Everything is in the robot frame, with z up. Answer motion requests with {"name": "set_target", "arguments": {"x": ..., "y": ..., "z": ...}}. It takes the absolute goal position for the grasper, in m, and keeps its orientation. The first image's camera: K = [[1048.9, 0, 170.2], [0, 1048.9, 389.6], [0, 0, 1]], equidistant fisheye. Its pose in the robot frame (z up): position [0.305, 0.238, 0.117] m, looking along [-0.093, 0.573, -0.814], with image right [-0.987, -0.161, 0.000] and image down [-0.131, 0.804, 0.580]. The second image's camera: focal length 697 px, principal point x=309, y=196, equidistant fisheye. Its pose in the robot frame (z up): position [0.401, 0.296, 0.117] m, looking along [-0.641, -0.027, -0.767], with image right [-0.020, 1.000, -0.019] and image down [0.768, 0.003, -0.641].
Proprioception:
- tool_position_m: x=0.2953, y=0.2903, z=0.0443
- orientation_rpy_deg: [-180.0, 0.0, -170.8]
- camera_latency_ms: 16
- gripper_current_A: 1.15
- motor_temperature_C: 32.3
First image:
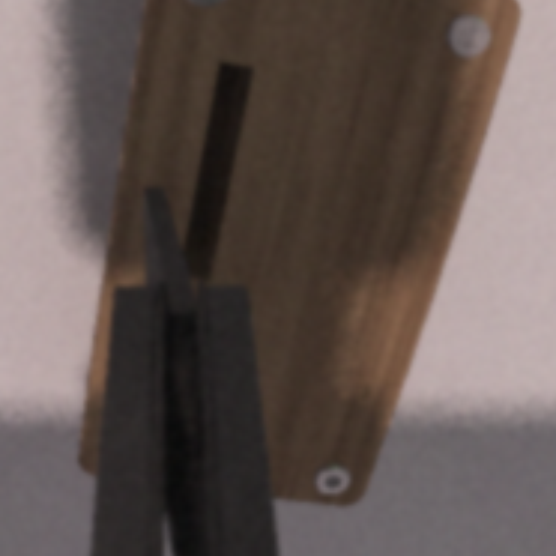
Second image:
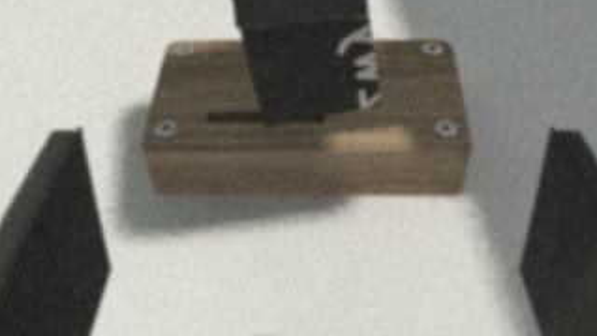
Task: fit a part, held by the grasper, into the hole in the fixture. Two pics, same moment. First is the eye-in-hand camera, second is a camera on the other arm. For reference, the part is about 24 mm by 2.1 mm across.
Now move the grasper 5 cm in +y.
{"name": "set_target", "arguments": {"x": 0.2953, "y": 0.3403, "z": 0.0443}}
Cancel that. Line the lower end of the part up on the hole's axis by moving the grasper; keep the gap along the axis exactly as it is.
{"name": "set_target", "arguments": {"x": 0.2908, "y": 0.2779, "z": 0.0443}}
